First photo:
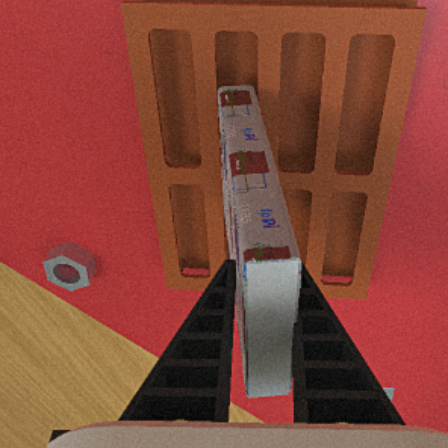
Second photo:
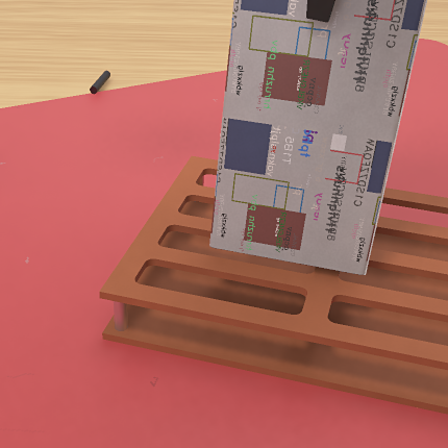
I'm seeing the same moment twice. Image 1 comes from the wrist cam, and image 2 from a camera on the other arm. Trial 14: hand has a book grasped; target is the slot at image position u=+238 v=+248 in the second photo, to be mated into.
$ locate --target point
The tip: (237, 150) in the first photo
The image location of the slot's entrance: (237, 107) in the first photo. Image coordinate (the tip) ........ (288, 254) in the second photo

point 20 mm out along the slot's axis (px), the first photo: (232, 128)
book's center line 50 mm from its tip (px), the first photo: (248, 214)
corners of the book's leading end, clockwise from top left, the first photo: (217, 86), (254, 84), (254, 204), (223, 206)
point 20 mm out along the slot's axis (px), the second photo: (242, 201)
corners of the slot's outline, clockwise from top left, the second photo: (169, 223), (320, 251), (313, 275), (155, 245)
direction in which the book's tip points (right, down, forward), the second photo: [-0.08, 0.85, 0.52]
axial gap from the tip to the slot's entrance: 1.6 mm
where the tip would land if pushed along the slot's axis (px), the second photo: (287, 258)
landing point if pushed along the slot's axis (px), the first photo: (238, 149)
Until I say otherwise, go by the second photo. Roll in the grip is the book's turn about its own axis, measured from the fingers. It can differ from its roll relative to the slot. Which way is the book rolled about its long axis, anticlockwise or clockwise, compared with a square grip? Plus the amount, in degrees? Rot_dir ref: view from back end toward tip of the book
0°
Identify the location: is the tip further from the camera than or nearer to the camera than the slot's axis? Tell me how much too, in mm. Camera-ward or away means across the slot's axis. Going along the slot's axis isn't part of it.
nearer, 3.4 mm
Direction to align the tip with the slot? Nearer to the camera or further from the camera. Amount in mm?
further, 3.4 mm
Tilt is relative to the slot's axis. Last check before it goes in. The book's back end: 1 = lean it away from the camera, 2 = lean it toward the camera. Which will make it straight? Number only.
2
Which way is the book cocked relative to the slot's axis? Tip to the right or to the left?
left
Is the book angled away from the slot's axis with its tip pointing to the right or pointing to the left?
left
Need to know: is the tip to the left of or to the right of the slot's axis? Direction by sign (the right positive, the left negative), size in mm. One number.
+19.5
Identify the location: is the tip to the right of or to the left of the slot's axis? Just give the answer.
right
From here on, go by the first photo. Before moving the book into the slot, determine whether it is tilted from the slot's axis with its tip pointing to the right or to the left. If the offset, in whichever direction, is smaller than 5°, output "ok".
left
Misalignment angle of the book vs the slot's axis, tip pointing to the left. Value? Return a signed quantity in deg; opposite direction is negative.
+11
